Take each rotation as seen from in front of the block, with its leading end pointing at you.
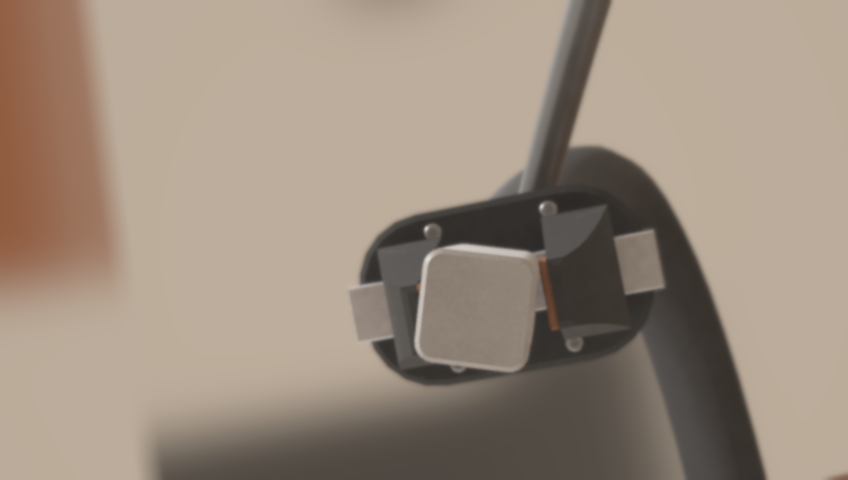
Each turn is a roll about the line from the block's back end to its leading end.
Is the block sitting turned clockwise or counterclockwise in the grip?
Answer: clockwise
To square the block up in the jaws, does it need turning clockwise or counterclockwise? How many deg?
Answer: 18° counterclockwise
